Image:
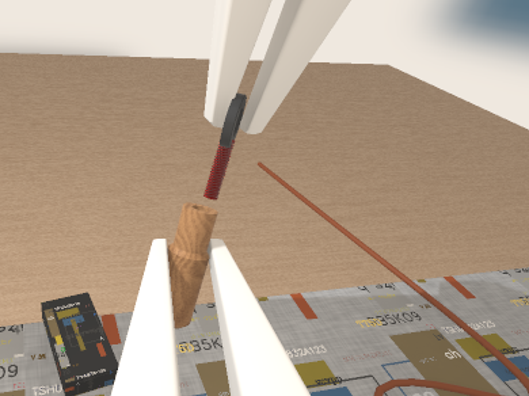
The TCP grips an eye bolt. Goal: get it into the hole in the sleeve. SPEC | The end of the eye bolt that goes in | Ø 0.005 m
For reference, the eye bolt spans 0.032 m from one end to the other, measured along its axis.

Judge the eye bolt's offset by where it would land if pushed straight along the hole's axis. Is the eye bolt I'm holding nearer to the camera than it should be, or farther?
It's nearer than it should be.

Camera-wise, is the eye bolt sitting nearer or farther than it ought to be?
nearer

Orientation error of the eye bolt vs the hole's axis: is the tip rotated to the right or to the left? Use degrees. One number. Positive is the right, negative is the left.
-1.2

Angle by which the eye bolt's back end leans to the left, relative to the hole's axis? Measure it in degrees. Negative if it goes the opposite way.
-1.2

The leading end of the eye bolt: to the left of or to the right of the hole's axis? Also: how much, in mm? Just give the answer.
Right, 2.2 mm
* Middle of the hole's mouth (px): (200, 208)
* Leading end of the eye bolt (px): (210, 197)
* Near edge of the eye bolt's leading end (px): (209, 199)
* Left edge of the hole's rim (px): (191, 206)
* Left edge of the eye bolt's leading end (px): (203, 195)
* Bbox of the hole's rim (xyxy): [191, 205, 209, 211]
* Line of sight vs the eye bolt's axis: 77.5°
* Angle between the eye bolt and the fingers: 9.4°
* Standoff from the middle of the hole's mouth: 5.2 mm
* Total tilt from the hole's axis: 2.0°
